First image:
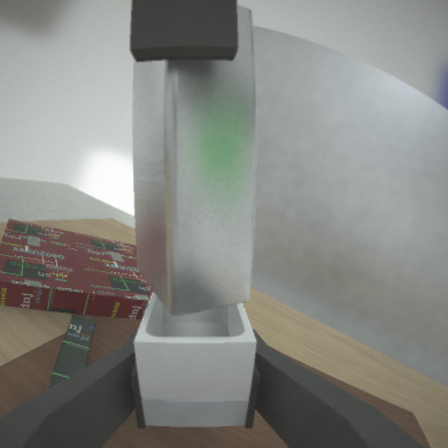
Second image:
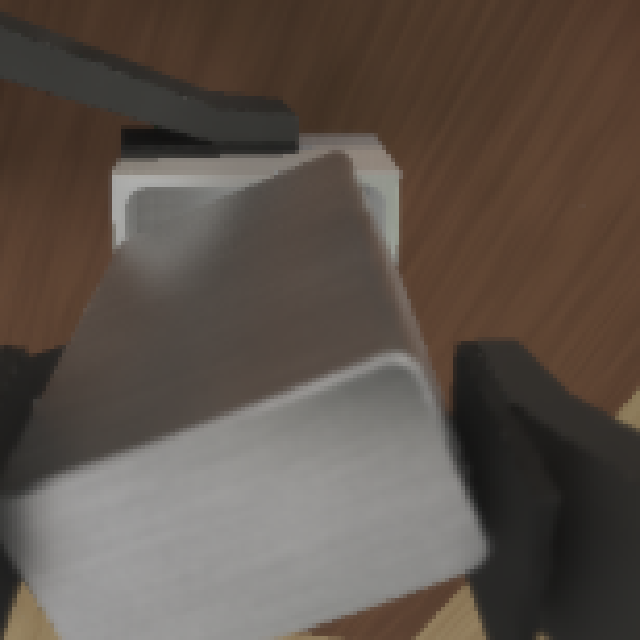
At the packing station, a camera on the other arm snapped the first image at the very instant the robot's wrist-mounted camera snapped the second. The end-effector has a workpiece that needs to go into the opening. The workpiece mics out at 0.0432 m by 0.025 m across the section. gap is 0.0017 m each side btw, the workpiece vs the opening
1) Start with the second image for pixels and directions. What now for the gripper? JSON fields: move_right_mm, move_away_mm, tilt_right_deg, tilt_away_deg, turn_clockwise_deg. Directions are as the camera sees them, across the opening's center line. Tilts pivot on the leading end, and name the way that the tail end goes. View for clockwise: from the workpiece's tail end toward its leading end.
{"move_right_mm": -0.1, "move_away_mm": 3.1, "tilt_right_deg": 2, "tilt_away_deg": 0, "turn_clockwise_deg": 23}
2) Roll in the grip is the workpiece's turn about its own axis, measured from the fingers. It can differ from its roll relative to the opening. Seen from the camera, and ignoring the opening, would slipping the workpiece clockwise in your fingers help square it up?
Yes
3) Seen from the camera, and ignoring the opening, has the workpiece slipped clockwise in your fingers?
No
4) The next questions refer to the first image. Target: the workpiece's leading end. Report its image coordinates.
(186, 282)
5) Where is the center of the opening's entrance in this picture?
(195, 302)
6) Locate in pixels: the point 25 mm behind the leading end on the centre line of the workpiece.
(185, 207)
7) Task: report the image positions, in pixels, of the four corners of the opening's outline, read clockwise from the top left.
(162, 280), (228, 280), (247, 336), (143, 336)
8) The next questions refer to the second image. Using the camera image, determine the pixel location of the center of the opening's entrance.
(256, 263)
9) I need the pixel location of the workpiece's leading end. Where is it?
(256, 259)
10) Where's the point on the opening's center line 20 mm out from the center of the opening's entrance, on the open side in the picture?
(258, 302)
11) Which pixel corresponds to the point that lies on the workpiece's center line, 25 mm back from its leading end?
(253, 312)
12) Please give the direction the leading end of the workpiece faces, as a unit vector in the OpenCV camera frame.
[0.03, -0.19, 0.98]
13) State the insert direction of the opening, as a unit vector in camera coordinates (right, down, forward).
[0.00, -0.19, 0.98]
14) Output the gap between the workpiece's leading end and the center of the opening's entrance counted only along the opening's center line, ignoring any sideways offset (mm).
7.3 mm
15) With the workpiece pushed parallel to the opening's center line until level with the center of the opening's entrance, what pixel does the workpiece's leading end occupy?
(255, 246)
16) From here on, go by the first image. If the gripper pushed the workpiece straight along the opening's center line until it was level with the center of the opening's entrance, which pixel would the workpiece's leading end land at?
(186, 302)
